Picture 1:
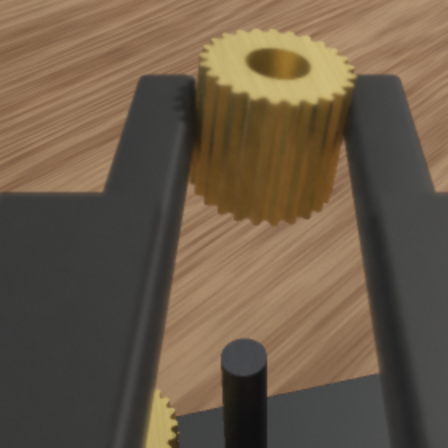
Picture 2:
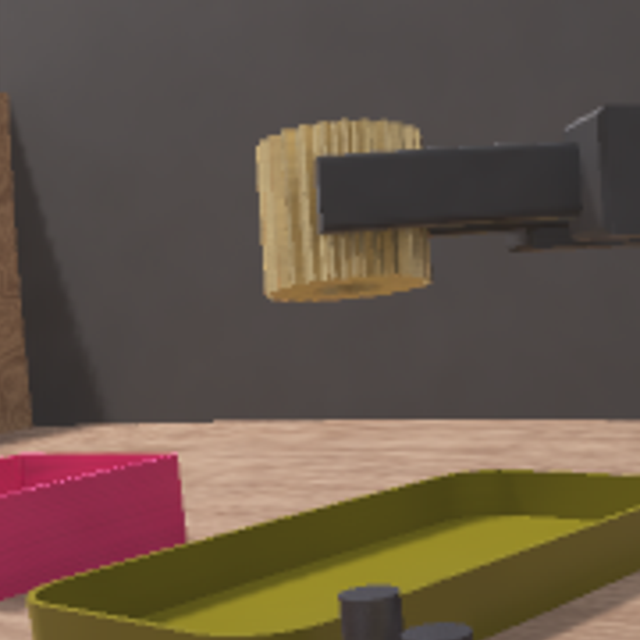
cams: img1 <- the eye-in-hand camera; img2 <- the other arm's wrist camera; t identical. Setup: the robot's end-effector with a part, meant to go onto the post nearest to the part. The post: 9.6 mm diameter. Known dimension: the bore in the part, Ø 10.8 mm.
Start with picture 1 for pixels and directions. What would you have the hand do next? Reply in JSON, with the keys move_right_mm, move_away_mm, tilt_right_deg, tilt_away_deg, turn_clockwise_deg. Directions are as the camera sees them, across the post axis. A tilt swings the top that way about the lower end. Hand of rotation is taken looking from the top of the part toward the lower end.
{"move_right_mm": -3.8, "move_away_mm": 1.1, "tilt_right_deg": -7, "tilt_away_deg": 0, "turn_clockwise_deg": 0}
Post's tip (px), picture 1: (243, 356)
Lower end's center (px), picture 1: (260, 178)
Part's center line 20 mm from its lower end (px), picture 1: (275, 80)
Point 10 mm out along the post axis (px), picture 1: (242, 322)
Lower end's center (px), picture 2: (349, 288)
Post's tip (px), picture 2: (369, 592)
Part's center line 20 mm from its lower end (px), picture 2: (339, 161)
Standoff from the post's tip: 46.4 mm
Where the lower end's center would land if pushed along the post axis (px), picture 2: (373, 586)
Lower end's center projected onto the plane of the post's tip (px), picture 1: (262, 360)
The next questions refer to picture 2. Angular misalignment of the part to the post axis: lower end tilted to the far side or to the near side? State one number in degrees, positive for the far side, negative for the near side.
-7
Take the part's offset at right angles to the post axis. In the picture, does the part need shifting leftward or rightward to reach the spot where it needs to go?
It needs shifting leftward.
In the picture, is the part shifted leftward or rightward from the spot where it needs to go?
It's shifted rightward.
